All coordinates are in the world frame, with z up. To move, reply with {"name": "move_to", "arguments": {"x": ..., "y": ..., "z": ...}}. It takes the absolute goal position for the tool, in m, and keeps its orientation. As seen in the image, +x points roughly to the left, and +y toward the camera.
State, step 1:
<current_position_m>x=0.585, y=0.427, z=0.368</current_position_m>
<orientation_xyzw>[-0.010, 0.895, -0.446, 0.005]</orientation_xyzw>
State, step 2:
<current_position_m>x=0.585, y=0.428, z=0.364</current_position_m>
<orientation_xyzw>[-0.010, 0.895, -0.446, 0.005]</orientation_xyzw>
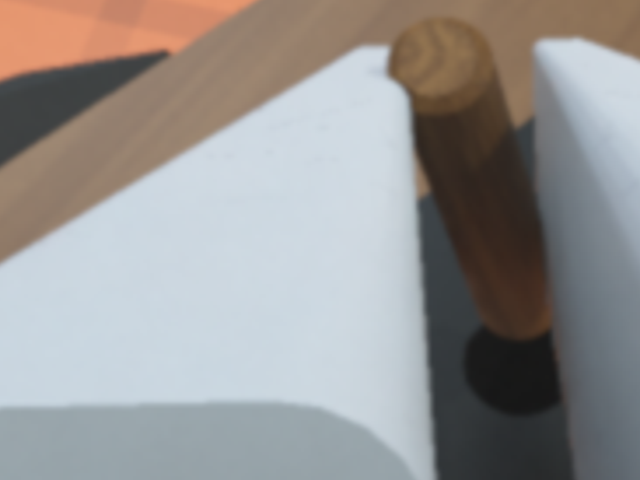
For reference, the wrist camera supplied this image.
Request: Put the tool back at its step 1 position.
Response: {"name": "move_to", "arguments": {"x": 0.585, "y": 0.427, "z": 0.368}}
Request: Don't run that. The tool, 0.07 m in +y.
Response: {"name": "move_to", "arguments": {"x": 0.585, "y": 0.498, "z": 0.364}}
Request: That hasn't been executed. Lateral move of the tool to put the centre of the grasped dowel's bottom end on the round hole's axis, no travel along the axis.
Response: {"name": "move_to", "arguments": {"x": 0.585, "y": 0.428, "z": 0.364}}
